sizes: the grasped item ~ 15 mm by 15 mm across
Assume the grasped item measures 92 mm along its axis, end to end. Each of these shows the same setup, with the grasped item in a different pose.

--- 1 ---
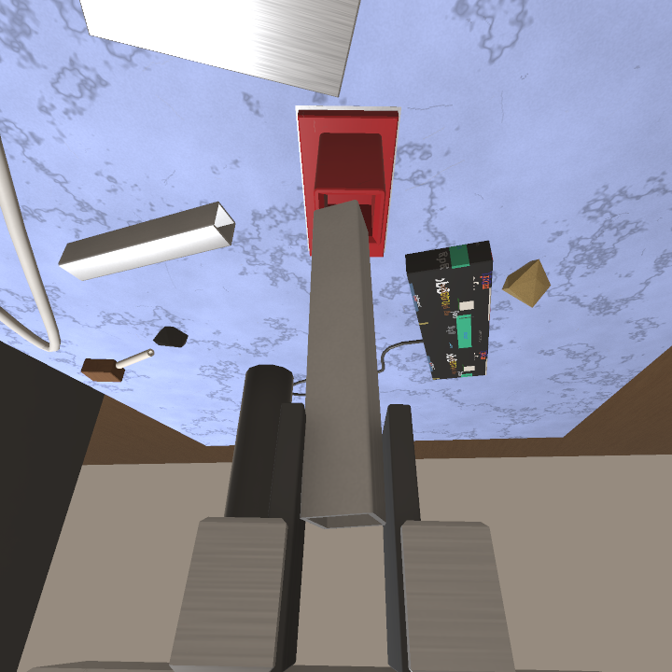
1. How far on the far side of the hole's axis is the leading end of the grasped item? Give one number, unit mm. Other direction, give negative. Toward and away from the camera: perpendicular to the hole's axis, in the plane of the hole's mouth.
0.1
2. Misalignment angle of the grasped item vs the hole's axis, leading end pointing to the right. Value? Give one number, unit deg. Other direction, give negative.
-1.8
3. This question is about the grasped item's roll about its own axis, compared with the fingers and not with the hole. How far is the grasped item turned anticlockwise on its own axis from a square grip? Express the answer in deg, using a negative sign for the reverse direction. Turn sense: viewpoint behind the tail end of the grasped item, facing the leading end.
17.3
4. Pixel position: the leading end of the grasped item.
(341,222)
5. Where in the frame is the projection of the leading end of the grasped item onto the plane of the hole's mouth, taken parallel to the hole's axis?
(341,219)
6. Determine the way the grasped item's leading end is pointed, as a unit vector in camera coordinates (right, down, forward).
[-0.01, -0.83, 0.56]

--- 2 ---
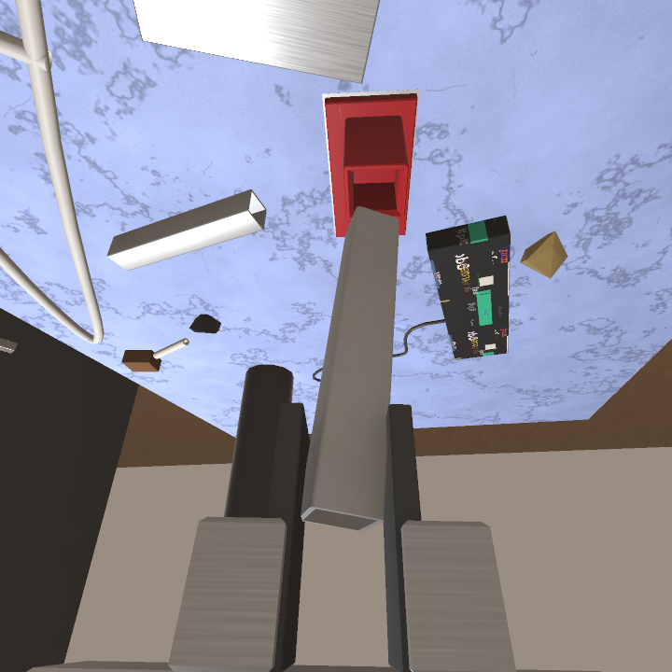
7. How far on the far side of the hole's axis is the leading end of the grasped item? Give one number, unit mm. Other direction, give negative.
-0.5
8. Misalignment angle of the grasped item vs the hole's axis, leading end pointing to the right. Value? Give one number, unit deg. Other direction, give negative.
5.5
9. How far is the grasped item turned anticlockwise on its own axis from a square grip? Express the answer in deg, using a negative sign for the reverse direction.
-16.2
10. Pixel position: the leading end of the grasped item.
(371,229)
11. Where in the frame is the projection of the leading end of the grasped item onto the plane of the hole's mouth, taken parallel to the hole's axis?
(370,193)
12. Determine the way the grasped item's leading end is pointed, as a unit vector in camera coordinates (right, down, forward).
[0.11, -0.81, 0.58]

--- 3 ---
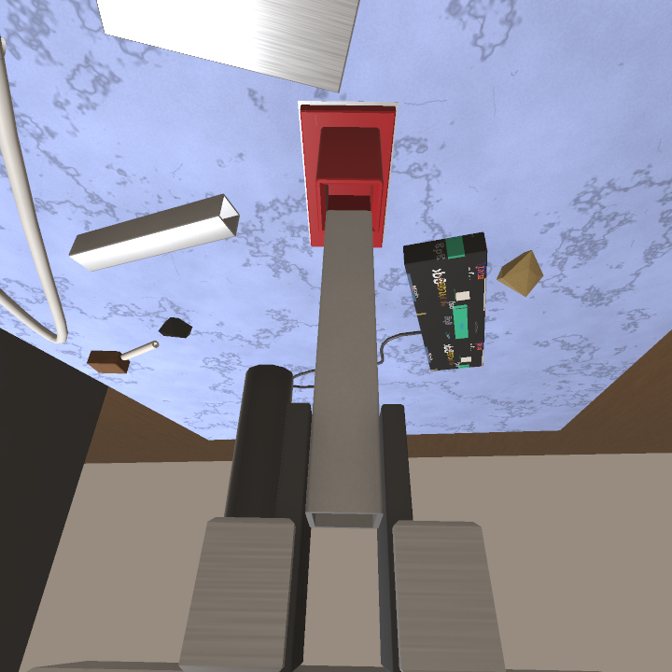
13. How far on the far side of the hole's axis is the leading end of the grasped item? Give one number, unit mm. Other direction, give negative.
0.0
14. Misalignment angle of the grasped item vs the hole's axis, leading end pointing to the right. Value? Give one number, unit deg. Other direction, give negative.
0.0
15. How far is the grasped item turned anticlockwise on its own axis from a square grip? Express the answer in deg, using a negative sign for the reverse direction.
0.0
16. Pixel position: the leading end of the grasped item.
(348,229)
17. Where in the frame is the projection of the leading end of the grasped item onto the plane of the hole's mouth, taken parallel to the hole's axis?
(349,208)
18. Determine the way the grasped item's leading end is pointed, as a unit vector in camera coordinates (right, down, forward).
[0.02, -0.81, 0.59]

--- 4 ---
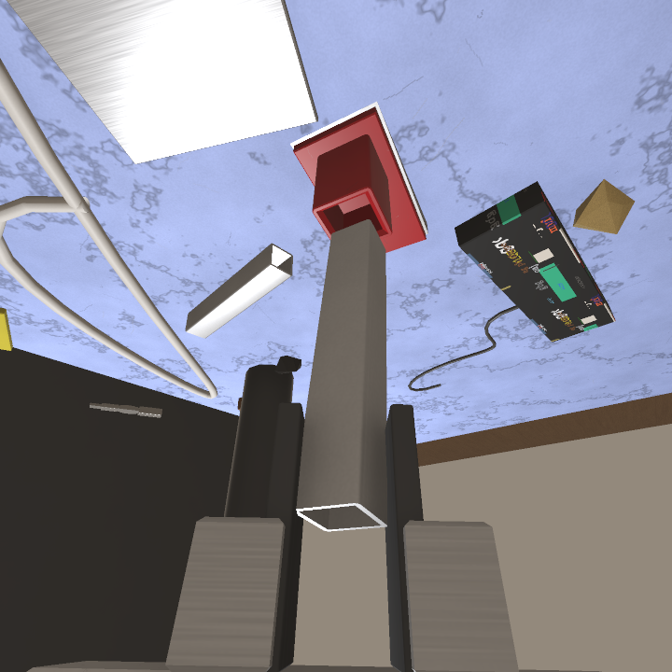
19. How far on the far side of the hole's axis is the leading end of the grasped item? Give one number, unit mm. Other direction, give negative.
0.5
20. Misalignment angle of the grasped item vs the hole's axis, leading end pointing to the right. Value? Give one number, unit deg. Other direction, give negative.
2.6
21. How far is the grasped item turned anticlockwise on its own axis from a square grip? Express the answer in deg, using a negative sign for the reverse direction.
27.0
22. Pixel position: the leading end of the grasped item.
(359,243)
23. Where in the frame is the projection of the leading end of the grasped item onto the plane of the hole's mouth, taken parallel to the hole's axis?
(358,223)
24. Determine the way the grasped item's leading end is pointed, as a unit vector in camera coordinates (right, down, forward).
[0.06, -0.76, 0.65]
